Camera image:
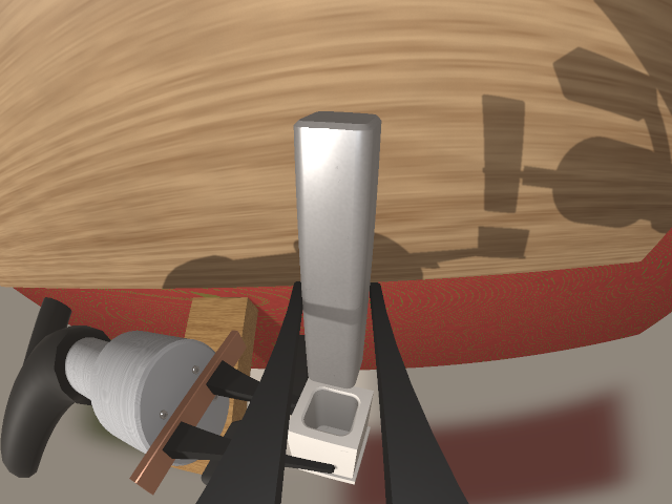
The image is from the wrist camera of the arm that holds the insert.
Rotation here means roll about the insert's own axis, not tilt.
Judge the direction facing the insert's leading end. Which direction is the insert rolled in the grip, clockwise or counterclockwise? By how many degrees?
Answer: Counterclockwise, 15°
